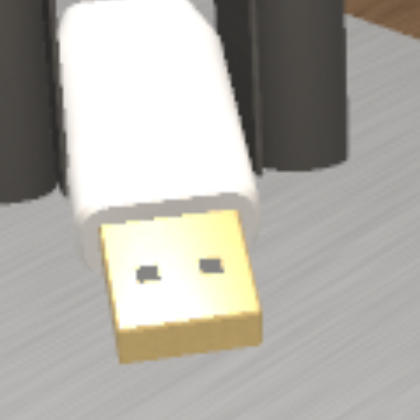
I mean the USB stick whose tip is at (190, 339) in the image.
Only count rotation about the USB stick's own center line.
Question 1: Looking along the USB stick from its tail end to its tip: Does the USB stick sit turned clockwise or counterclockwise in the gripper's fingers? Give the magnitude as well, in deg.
clockwise, 5 deg
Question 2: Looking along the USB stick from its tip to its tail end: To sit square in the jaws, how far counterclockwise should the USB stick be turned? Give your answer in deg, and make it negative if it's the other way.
-5
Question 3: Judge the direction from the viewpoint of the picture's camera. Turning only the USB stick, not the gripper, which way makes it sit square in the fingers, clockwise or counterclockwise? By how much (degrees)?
clockwise, 5 deg
